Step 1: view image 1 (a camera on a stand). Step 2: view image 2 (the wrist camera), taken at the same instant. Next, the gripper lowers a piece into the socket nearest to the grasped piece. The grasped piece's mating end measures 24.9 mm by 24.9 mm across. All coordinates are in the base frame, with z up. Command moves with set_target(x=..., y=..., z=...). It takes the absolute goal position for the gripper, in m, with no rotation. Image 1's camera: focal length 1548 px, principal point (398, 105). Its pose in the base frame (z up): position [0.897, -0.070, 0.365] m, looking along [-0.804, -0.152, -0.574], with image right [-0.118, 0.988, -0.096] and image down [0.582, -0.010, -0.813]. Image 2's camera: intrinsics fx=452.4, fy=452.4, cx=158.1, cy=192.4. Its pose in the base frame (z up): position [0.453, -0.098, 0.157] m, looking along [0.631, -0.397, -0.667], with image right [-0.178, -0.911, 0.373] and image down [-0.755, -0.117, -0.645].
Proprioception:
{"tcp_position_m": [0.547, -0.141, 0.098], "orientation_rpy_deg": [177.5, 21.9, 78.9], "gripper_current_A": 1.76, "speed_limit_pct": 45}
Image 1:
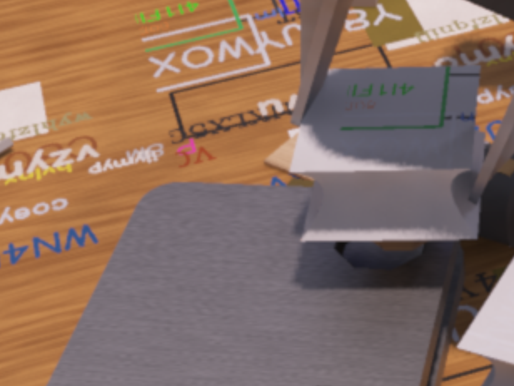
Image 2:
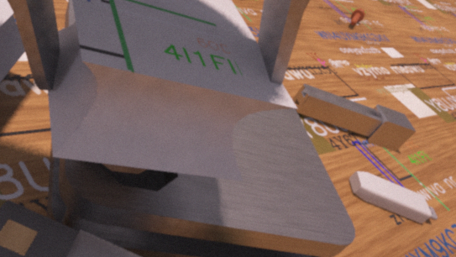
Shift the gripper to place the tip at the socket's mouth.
set_target(x=0.548, y=-0.147, z=0.095)
